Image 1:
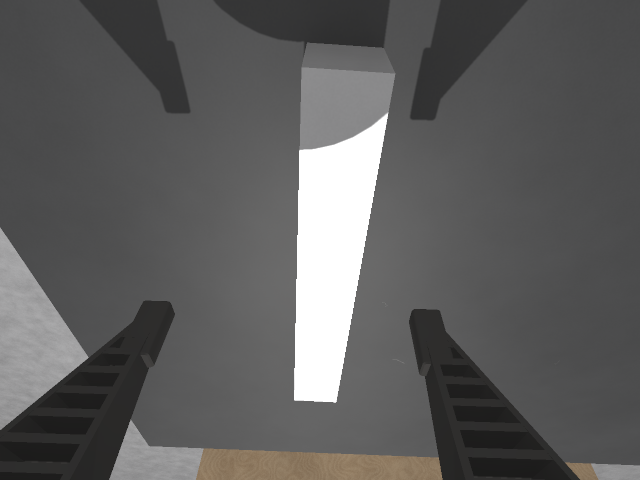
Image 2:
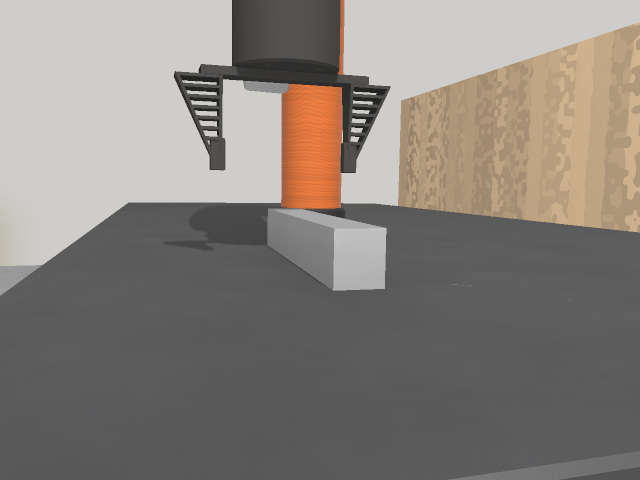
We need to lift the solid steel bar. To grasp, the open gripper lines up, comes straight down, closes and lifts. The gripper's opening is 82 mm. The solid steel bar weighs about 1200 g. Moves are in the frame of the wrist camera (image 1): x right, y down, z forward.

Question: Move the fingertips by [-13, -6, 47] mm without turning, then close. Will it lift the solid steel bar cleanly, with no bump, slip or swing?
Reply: Yes

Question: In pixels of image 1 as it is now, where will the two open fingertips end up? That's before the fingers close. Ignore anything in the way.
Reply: [185, 277] and [358, 282]
